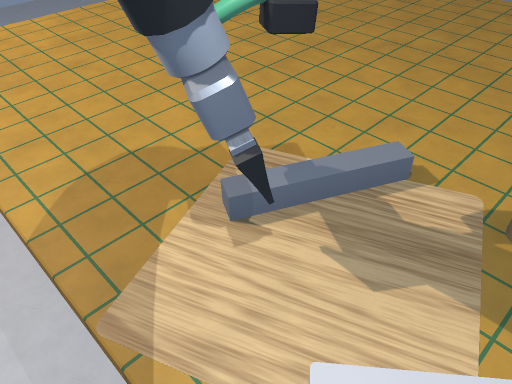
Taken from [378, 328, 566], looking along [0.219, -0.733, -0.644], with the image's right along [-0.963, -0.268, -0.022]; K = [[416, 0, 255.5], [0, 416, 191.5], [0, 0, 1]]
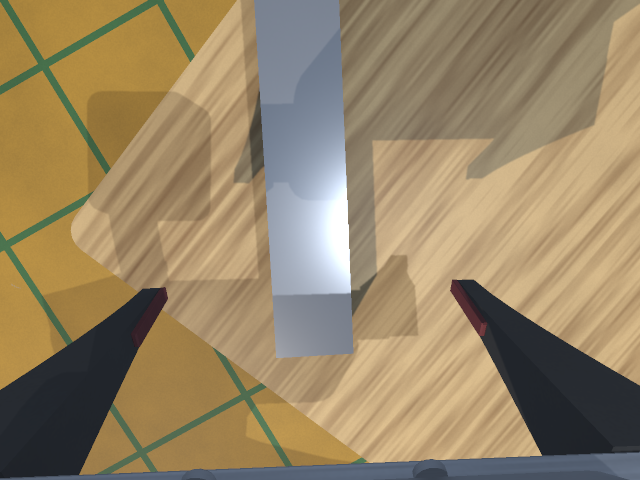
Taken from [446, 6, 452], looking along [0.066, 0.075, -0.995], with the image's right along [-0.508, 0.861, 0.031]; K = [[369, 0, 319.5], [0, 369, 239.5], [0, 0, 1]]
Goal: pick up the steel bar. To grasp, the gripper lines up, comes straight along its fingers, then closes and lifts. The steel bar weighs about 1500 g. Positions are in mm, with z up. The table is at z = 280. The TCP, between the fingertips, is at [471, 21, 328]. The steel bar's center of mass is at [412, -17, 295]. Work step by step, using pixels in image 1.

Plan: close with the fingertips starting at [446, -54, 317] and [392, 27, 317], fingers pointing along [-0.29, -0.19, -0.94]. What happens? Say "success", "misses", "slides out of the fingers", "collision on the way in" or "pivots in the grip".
Open fingertips: [295, 138] and [334, 192]
Their height above the table: 37 mm
Way in: clear.
Between the pads: nothing. They close 6 mm short of it.
Answer: misses
